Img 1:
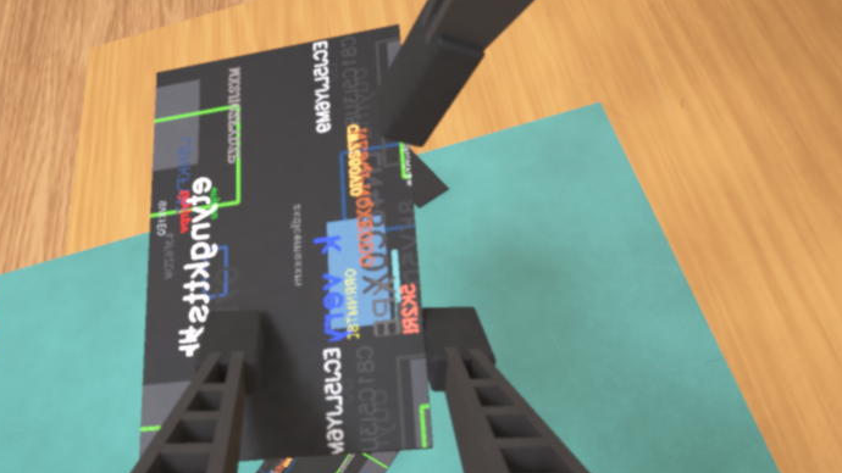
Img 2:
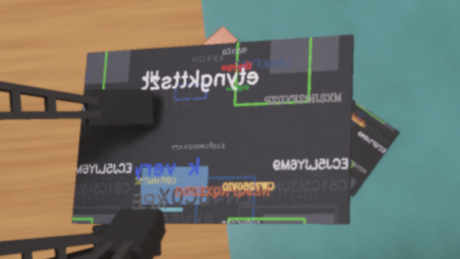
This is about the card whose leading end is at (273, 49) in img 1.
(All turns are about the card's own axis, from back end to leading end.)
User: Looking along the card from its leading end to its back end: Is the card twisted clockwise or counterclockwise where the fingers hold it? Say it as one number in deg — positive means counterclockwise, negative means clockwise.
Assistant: -15.2
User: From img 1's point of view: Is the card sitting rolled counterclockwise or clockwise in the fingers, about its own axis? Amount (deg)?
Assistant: counterclockwise, 15.2 degrees
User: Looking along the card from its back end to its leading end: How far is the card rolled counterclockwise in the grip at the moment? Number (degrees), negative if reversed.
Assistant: 15.2
